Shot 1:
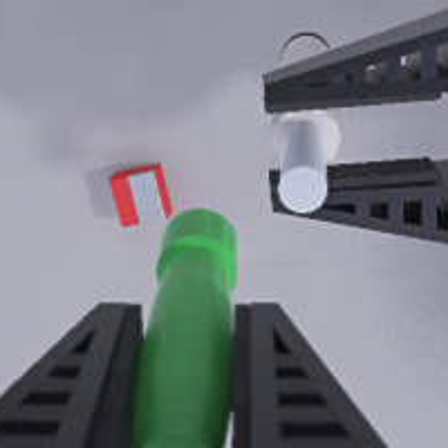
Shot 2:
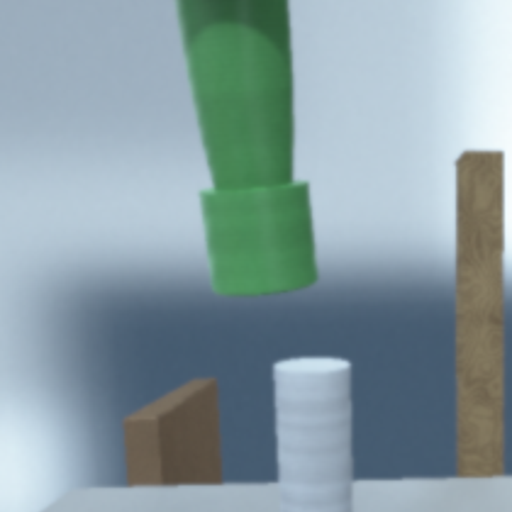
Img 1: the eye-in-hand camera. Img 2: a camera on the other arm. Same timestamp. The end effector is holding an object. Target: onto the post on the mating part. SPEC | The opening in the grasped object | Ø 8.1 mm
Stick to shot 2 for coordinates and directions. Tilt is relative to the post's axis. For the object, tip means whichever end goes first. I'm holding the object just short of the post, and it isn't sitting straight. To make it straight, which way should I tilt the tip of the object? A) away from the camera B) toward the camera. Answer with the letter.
B

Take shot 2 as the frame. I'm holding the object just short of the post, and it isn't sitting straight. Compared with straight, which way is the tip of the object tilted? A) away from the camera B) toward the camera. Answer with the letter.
A

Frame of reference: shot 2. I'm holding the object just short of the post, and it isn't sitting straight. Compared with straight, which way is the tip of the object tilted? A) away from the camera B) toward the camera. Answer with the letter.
A

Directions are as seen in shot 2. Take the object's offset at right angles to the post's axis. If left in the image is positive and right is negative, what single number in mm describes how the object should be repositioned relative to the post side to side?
-5 mm

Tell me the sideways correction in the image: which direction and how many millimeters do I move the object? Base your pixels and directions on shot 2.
Right, 5 mm

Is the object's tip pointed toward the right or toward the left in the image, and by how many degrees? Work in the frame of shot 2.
Toward the right, 4°

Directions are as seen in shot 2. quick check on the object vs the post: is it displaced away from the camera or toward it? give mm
away from the camera, 17 mm

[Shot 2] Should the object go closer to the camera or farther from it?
Closer

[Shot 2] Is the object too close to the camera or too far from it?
Too far
